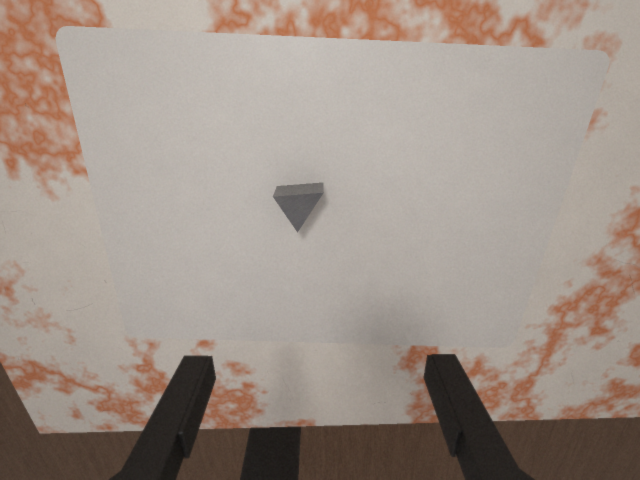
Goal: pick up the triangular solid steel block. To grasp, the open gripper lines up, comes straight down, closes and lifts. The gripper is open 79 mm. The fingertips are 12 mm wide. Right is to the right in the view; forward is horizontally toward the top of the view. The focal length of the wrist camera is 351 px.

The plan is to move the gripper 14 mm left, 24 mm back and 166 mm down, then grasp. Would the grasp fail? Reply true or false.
true
